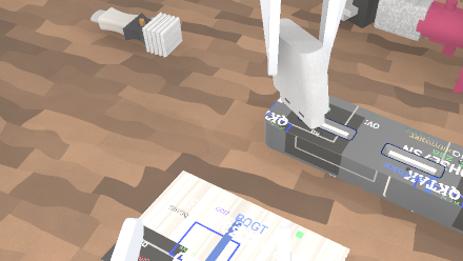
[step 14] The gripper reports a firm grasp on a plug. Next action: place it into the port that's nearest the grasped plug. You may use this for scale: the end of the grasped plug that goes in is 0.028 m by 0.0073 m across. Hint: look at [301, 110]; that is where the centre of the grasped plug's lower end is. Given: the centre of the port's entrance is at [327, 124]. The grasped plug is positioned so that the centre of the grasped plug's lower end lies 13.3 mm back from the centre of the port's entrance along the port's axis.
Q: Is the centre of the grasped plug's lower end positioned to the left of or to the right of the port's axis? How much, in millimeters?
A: Left, 12.5 mm
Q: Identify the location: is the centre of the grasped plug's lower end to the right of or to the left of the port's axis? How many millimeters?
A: Left, 12.5 mm
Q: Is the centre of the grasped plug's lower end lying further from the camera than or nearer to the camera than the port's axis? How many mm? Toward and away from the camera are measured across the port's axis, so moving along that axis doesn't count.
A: Nearer, 7.1 mm
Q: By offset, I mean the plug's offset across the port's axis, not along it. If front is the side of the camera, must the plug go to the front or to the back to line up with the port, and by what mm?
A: To the back, 7.1 mm.
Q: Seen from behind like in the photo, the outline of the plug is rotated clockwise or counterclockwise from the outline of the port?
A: clockwise
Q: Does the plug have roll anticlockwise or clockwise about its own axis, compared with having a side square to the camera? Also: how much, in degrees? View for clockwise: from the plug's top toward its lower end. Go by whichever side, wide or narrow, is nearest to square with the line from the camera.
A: Anticlockwise, 28°
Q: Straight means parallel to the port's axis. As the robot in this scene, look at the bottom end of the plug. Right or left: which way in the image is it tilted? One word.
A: right
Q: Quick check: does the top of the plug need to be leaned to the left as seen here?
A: No.
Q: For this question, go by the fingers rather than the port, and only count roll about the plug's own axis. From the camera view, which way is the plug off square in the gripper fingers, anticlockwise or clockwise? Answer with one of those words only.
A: anticlockwise
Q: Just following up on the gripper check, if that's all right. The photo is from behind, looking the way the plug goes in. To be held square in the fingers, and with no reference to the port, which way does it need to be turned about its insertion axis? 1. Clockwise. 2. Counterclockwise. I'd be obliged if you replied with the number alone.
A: 1
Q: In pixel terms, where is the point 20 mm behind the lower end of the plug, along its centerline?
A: [298, 73]
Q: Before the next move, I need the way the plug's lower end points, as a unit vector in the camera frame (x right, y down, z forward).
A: [0.09, 0.72, 0.69]
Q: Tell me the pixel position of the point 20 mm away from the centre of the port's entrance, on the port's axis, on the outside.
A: [332, 92]
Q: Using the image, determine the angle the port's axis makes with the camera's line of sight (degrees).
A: 47°
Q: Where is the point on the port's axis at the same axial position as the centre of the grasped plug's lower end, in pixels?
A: [330, 103]
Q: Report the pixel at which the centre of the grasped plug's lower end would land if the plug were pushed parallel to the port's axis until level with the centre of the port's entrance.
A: [299, 131]
